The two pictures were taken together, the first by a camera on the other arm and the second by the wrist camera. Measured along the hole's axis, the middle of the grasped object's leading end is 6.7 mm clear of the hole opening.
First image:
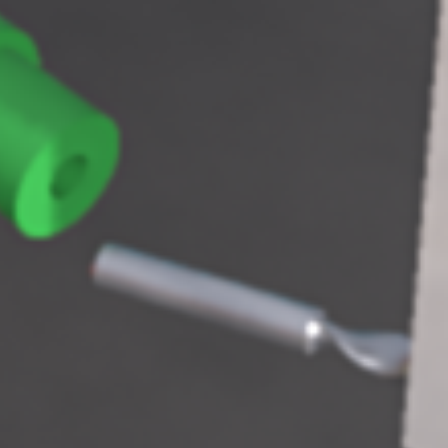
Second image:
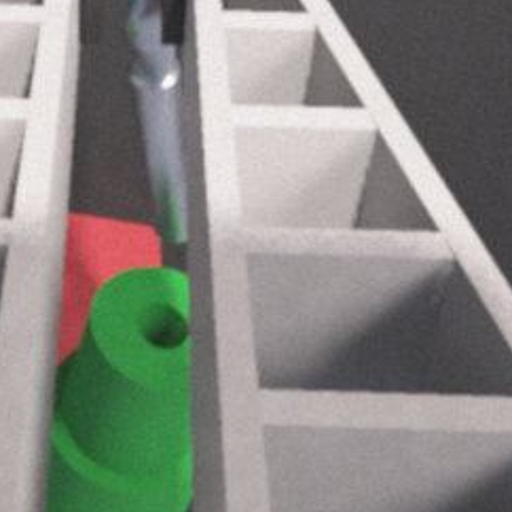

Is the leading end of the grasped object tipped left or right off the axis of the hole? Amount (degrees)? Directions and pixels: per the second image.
15° right

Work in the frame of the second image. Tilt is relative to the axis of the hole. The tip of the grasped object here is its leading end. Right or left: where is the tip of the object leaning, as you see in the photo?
right

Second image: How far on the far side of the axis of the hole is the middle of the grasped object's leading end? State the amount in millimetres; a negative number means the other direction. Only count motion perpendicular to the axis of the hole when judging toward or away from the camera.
7.0

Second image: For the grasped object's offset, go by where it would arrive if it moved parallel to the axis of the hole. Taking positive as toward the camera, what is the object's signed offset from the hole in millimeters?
-7.0 mm

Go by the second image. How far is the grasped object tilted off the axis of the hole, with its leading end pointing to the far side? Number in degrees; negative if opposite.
14

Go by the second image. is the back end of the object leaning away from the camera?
no
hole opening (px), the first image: [68, 176]
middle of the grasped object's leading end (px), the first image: [100, 263]
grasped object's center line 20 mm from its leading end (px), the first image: [272, 318]
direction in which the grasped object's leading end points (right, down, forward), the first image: [-0.86, -0.29, 0.42]
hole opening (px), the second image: [162, 325]
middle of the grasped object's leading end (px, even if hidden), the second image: [175, 225]
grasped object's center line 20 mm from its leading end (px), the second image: [158, 103]
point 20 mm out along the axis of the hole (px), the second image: [211, 189]
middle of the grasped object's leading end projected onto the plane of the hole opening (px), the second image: [160, 268]
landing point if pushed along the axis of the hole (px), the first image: [57, 230]

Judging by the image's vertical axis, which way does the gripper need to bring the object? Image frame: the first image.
Up

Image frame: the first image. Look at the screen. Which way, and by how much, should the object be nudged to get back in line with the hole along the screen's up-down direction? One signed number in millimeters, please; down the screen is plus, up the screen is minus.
-5.3 mm
